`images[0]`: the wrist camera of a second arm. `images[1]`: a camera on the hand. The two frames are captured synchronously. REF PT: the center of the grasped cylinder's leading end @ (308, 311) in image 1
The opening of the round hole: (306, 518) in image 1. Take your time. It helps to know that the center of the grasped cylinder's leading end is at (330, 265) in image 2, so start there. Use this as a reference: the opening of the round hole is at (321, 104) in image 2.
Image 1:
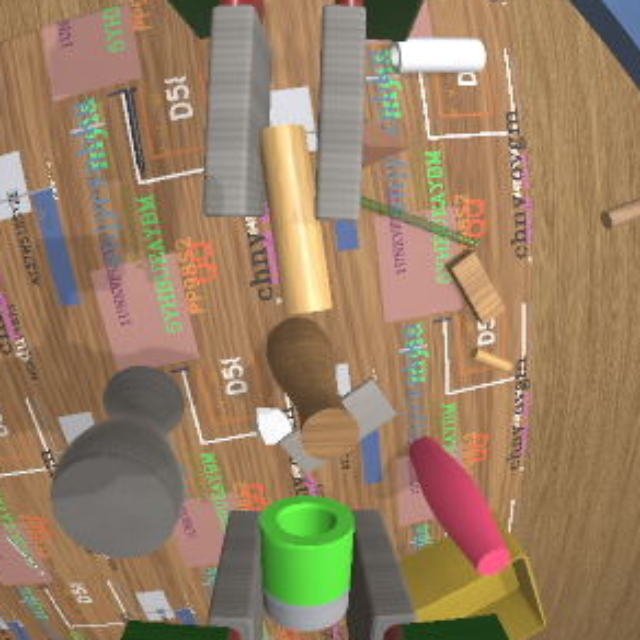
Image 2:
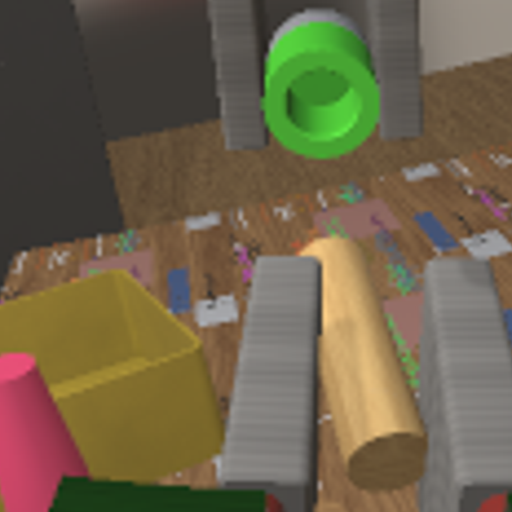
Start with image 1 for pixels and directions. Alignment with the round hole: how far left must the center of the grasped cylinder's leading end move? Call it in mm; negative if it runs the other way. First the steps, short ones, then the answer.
Tip at (308, 311), round hole at (306, 518)
Gap along the axis ≈ 40.0 mm
Pushed straight in, it lands at (306, 502)
Its miss has a component of 0.7 px left
Scale that way ≈ 4.94 px/mm
Offset = 0.7 / 4.94 = 0.1 mm
So: -0.1
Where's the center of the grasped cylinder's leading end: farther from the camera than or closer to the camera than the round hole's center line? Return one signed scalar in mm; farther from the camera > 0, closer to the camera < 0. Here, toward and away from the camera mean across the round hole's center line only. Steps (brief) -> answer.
Image 1: tip at (308, 311), round hole at (306, 518)
Image 2: tip at (330, 265), round hole at (321, 104)
Let g be the gap along the axis, d the offset away from image 1's camera, and s the offset to the right in image 1
s ≈ -0.1 mm
In image 1 it looks 37.0 mm out along the axis: 0.84 g + 0.54 d = 37.0
In image 2 it looks 20.4 mm out along the axis: 0.36 g + 0.93 d - 0.01 s = 20.4
Solving: g = 39.9 mm, d = 6.5 mm
So: 6.5
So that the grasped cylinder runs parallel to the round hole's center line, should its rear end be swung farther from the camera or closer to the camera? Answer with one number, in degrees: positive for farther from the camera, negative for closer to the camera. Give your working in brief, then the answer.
If it were straight, the grasped cylinder would be seen about 80° from end-on
It's seen about 88° from end-on
Its rear end leans 88 - 80 = 8° farther from the camera, so its tip points closer to the camera
So: -8
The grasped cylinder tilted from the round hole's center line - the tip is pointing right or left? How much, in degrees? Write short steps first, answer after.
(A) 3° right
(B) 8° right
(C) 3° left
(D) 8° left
Tip at (308, 311)
30 mm back along its center line: (284, 152)
If it were straight, that would be at (307, 146)
The difference has a component of 24.2 px left
At about 5.52 px/mm, that's 24.2 / 5.52 = 4.4 mm
Its rear end leans asin(4.4 / 30) = 8° that way, so its tip points right
So: B
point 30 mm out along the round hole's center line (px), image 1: (308, 373)
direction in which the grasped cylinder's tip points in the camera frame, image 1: [0.15, 0.98, 0.12]
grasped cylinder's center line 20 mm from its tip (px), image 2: (362, 371)
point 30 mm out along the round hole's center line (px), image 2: (325, 187)
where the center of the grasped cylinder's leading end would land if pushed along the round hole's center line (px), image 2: (323, 141)
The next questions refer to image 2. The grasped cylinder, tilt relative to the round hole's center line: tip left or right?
left
